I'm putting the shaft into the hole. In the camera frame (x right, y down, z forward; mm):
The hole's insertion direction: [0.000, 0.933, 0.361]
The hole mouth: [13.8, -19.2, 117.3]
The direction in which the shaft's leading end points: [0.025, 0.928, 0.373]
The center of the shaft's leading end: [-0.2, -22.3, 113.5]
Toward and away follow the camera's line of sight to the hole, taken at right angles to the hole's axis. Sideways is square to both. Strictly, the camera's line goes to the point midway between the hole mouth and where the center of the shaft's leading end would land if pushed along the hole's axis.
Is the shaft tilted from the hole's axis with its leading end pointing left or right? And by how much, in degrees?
1.4° right
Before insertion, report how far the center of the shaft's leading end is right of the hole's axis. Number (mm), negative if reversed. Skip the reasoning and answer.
-13.8
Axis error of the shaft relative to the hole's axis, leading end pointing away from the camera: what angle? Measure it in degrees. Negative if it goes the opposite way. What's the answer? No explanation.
0.8
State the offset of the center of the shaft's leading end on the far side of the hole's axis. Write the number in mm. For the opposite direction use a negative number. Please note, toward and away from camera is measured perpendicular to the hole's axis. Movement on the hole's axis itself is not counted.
-3.2
